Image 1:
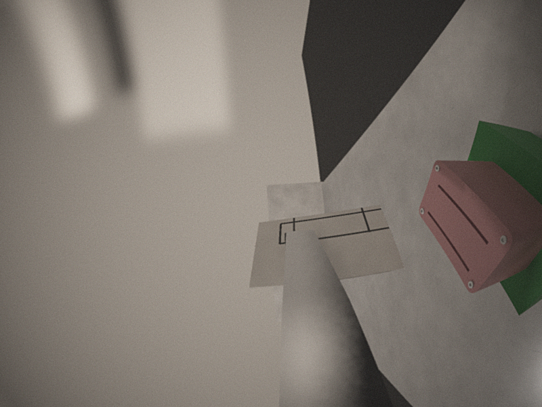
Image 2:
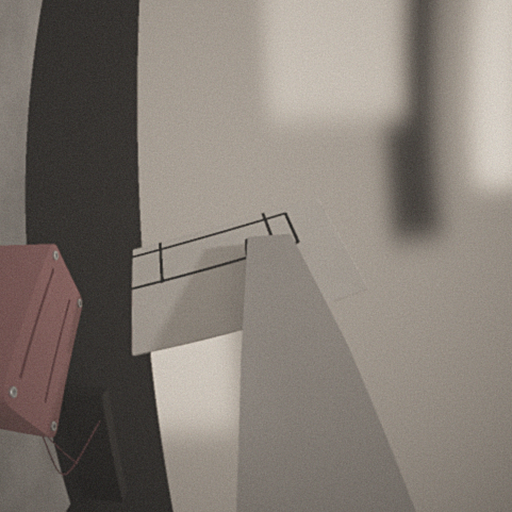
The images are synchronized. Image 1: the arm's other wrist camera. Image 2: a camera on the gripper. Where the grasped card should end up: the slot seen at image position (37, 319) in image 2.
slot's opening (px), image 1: (447, 238)
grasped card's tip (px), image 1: (391, 232)
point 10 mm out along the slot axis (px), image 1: (436, 240)
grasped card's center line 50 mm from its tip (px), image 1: (311, 245)
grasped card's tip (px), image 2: (132, 297)
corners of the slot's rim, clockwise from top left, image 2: (52, 268), (54, 271), (21, 378), (19, 376)
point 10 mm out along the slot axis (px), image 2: (58, 319)
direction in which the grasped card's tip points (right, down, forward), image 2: [-0.96, 0.28, 0.01]
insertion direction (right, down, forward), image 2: [-1.00, 0.06, -0.02]
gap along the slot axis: 40 mm
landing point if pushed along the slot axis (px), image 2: (44, 297)
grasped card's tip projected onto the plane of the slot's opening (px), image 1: (439, 226)

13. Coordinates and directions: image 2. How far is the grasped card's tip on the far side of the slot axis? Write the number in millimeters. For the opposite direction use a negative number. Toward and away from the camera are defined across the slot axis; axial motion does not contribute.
+7

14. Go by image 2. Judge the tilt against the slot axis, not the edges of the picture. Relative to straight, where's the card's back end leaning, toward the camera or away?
It's leaning toward the camera.

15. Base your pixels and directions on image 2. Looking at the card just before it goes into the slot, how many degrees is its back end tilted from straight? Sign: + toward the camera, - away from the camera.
+5.1°

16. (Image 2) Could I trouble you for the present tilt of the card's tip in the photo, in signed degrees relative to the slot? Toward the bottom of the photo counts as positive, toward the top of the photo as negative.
+11.7°

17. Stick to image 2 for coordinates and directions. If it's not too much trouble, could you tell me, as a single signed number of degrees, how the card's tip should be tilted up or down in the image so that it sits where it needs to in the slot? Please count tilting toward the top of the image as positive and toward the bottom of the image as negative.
+11.7°
